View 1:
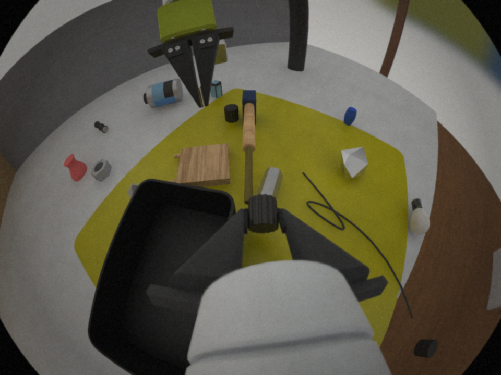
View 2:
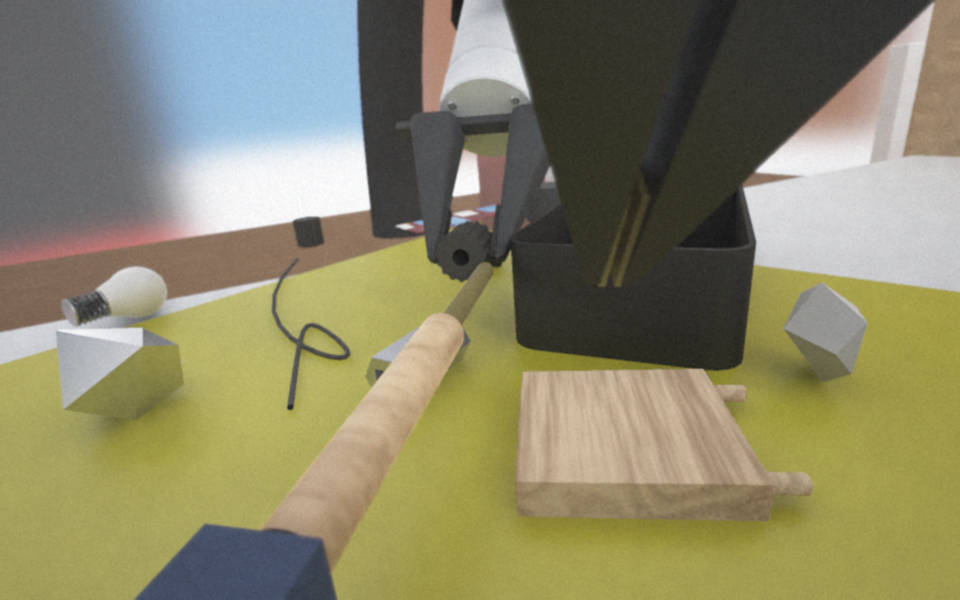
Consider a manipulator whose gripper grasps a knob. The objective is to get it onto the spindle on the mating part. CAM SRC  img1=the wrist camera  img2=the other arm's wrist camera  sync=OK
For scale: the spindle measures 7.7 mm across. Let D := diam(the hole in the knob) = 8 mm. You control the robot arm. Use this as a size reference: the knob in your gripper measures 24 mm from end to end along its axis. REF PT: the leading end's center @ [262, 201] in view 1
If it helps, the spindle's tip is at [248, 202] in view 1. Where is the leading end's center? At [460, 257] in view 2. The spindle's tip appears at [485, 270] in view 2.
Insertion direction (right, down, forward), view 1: [0.00, -0.83, 0.56]
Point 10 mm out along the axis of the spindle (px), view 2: [490, 263]
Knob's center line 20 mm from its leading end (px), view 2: [471, 246]
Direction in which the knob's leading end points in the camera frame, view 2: [-0.22, 0.35, -0.91]
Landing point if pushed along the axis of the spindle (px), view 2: [459, 258]
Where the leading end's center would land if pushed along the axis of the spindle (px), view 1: [262, 199]
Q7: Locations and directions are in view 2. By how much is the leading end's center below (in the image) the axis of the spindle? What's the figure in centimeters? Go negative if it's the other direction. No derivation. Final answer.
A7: -0.5
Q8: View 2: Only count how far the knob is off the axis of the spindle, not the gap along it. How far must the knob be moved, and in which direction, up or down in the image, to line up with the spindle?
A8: 5 mm down
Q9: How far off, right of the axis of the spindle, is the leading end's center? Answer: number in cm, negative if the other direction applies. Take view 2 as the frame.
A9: -1.2
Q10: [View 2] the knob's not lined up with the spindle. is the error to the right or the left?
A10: to the left
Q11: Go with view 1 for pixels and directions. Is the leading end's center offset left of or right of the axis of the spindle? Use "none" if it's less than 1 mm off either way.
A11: Right
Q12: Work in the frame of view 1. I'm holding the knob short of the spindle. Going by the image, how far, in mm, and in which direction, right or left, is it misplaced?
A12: 12 mm, right
